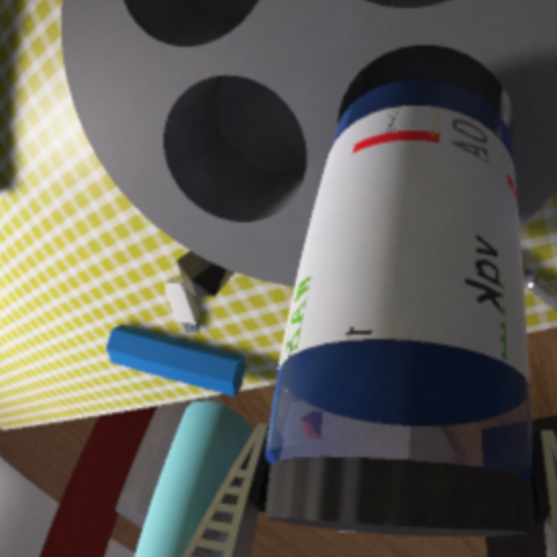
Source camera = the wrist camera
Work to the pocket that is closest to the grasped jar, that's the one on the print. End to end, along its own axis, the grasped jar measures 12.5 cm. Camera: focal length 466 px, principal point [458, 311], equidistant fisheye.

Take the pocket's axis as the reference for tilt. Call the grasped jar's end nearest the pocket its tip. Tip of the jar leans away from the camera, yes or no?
No

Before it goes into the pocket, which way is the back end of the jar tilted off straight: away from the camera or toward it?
The back end is tilted 19° away from the camera.
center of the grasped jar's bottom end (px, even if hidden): [423, 149]
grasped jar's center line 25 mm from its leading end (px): [418, 199]
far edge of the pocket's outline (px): [413, 206]
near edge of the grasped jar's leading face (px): [436, 82]
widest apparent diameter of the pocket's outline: 176 px
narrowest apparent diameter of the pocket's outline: 162 px
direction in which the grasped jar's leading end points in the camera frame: [0.01, -0.87, 0.49]
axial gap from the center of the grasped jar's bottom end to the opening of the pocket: 11.6 mm
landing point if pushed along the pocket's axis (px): [425, 138]
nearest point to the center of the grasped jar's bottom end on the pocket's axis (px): [423, 141]
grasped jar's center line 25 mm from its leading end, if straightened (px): [418, 178]
